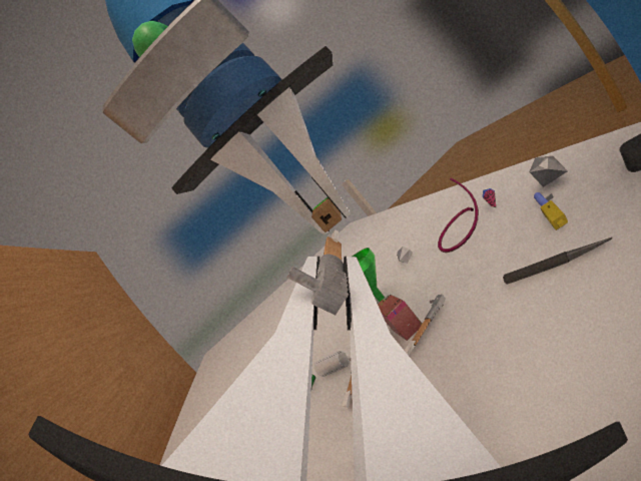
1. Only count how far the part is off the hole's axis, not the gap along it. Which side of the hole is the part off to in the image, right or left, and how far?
Right, 3.9 mm
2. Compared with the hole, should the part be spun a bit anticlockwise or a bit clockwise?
clockwise
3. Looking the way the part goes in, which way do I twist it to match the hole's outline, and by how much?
Clockwise, 23°
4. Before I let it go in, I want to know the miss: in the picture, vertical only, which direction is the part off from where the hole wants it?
Down
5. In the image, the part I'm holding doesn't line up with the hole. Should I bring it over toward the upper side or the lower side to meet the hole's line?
upper
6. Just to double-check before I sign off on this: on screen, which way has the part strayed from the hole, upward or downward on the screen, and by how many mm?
Downward, 5.6 mm
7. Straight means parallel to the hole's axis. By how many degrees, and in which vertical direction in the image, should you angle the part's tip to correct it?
2° up
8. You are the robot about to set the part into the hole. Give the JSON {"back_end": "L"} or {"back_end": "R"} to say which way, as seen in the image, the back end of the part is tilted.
{"back_end": "L"}
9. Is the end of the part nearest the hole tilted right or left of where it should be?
right
